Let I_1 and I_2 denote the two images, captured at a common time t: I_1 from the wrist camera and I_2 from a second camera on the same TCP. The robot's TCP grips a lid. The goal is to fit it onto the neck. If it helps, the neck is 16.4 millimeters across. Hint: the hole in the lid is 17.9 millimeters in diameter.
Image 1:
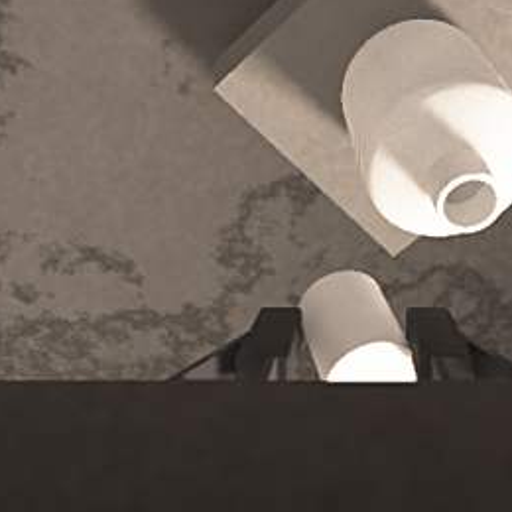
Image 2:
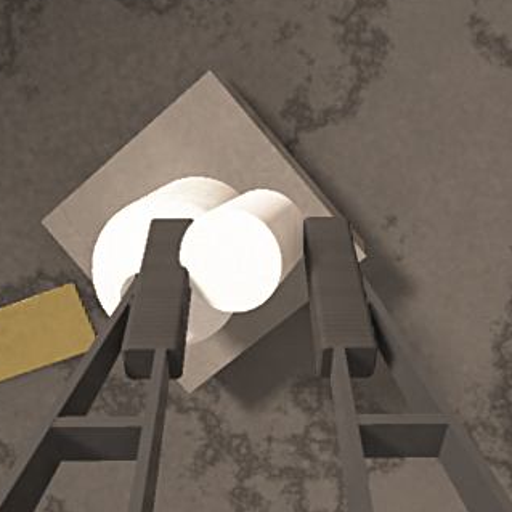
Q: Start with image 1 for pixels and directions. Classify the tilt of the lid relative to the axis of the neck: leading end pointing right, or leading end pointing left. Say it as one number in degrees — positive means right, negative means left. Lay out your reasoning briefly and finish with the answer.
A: Leading end at (339, 305)
20 mm back along its center line: (364, 361)
If it were straight, that would be at (350, 362)
The difference has a component of 13.4 px right
At about 4.57 px/mm, that's 13.4 / 4.57 = 2.9 mm
Its rear end leans asin(2.9 / 20) = 8° that way, so its leading end points left
Answer: -8
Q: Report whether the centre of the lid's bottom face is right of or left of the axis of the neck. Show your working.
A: Leading end at (339, 305), neck at (470, 204)
Gap along the axis ≈ 9.2 mm
Pushed straight on, it lands at (335, 282)
Its miss has a component of 152.2 px left
Scale that way ≈ 4.13 px/mm
Offset = 152.2 / 4.13 = 36.9 mm
Answer: left
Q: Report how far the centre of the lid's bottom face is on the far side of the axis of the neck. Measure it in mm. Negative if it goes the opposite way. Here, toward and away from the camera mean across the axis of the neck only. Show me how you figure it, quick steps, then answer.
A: Image 1: leading end at (339, 305), neck at (470, 204)
Image 2: leading end at (264, 232), neck at (144, 296)
Let g be the gap along the axis, d the offset away from image 1's camera, and s the offset to the right in image 1
s ≈ -36.9 mm
In image 1 it looks 7.6 mm out along the axis: 0.58 g + 0.8 d + 0.15 s = 7.6
In image 2 it looks -29.1 mm out along the axis: 0.43 g - 0.46 d + 0.78 s = -29.1
Solving: g = 9.5 mm, d = 9.5 mm
Answer: 9.5
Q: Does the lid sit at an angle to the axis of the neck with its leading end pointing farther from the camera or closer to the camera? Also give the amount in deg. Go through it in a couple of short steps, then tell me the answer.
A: Leading end at (339, 305)
20 mm back along its center line: (364, 361)
If it were straight, that would be at (350, 362)
The difference has a component of 3.7 px farther from the camera
At about 3.36 px/mm, that's 3.7 / 3.36 = 1.1 mm
Its rear end leans asin(1.1 / 20) = 3° that way, so its leading end points closer to the camera
Answer: closer, 3 degrees
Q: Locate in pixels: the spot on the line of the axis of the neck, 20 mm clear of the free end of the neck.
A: (493, 252)
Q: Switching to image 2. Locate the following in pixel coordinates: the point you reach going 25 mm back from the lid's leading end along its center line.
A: (231, 259)
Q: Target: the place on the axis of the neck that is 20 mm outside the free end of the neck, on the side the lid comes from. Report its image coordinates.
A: (118, 325)
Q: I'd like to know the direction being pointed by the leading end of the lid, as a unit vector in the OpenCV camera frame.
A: [0.27, -0.13, 0.95]
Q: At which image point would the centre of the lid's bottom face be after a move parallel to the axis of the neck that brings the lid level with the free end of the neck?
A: (268, 224)
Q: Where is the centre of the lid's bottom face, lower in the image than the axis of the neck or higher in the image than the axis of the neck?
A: higher
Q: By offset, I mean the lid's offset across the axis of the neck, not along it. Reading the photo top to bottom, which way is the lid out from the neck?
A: Toward the top
